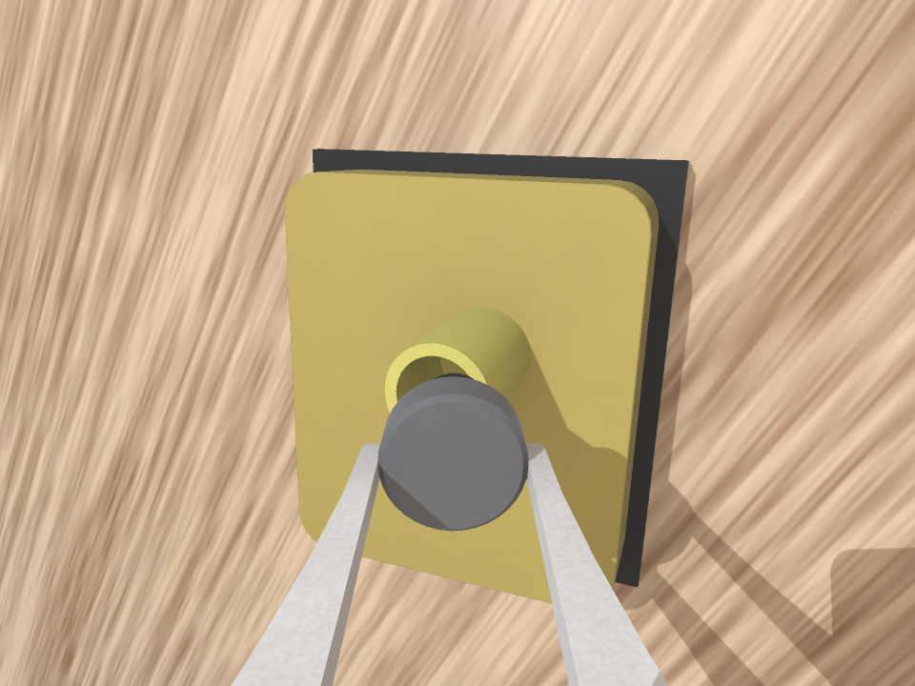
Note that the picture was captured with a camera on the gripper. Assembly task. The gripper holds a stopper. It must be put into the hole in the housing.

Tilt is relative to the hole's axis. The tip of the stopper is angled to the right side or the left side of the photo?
It is angled to the left side.

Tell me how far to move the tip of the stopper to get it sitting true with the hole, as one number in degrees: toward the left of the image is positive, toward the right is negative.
-19.9°

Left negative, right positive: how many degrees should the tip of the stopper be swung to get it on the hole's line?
19.9°

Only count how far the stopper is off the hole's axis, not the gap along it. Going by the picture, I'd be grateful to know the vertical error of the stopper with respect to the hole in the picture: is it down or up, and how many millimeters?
Up, 0.9 mm

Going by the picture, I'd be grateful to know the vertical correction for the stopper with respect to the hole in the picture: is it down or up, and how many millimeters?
Down, 0.9 mm

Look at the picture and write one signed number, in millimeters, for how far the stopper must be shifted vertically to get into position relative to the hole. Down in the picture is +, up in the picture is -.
+0.9 mm

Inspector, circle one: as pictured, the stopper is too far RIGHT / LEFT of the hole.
Right
